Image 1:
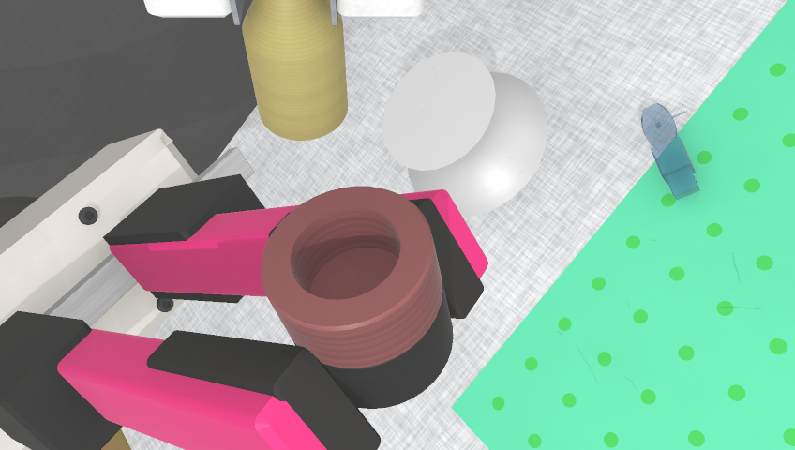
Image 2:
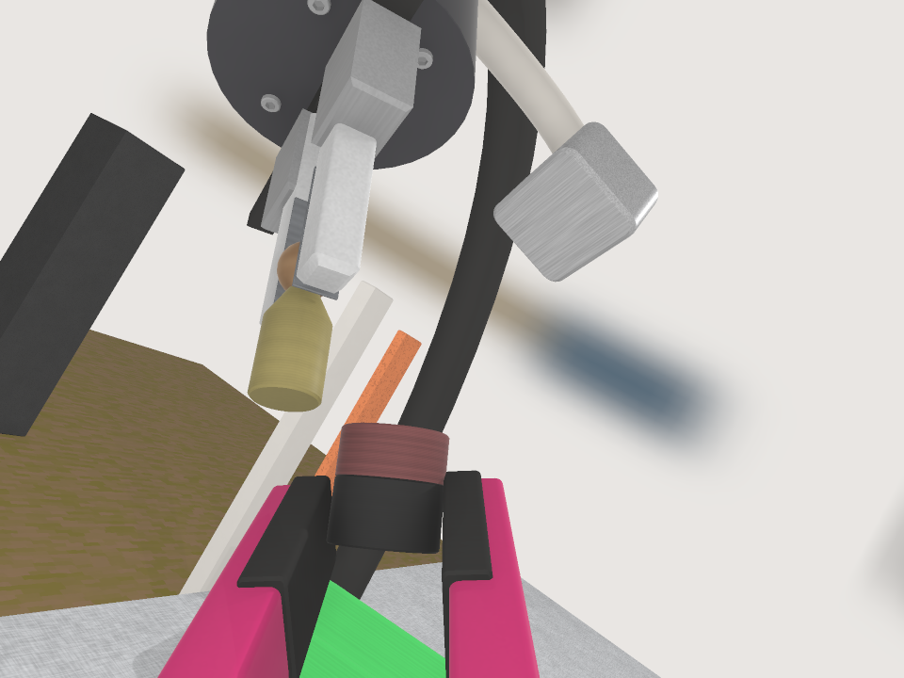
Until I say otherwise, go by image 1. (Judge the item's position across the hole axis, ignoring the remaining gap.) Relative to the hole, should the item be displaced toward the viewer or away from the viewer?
Toward the viewer
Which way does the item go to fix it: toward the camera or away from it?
Toward the camera, 28.2 mm.
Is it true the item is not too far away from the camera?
No
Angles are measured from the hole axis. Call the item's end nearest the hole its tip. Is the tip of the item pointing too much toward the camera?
No
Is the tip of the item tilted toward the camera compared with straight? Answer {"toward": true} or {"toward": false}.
{"toward": false}
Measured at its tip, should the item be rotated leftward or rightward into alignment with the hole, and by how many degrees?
Rightward, 9°
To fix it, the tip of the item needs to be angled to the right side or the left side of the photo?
It needs to be angled to the right side.
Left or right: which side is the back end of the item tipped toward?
Right
